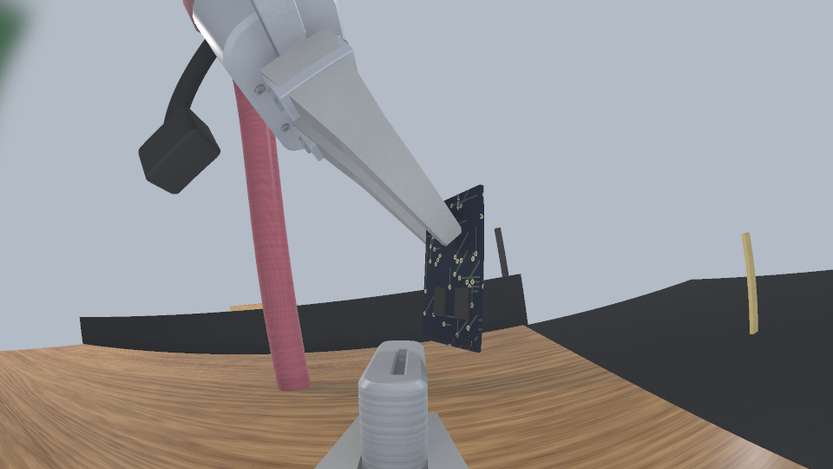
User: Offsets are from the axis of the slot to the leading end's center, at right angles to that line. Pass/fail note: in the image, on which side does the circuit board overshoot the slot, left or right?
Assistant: Right

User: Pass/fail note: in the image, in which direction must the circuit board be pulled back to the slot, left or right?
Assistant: Left

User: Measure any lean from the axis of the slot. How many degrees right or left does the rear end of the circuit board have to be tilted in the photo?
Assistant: 2.3° left.

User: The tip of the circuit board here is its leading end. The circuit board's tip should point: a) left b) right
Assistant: b

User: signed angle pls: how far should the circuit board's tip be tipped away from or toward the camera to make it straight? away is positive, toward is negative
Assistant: +3.1°
